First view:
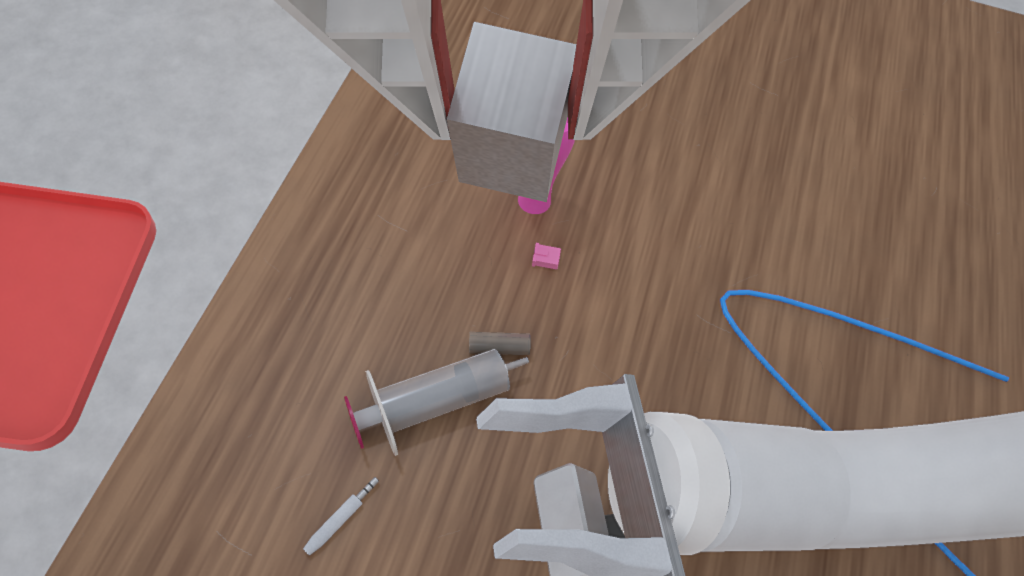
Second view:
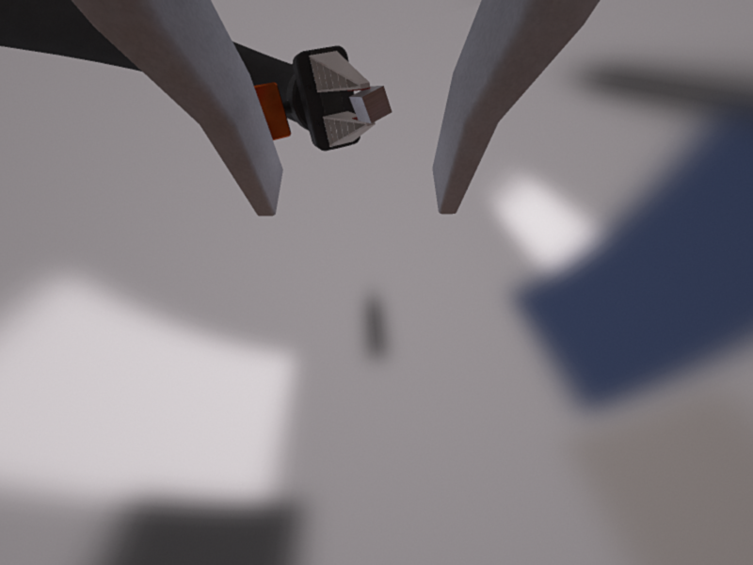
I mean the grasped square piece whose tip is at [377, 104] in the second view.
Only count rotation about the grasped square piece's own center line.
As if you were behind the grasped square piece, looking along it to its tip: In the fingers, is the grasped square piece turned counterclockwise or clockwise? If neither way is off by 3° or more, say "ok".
clockwise
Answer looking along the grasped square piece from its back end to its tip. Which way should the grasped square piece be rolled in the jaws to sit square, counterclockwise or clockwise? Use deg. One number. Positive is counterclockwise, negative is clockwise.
14
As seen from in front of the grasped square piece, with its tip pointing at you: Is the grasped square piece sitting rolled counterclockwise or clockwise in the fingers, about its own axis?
counterclockwise
